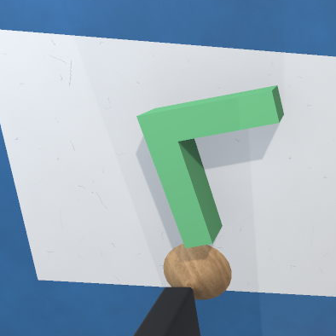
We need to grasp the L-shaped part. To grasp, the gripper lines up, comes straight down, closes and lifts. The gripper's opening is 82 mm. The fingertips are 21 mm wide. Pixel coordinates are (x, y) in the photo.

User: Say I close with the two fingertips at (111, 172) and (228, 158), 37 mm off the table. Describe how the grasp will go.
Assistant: The fingers miss it, and close on air.
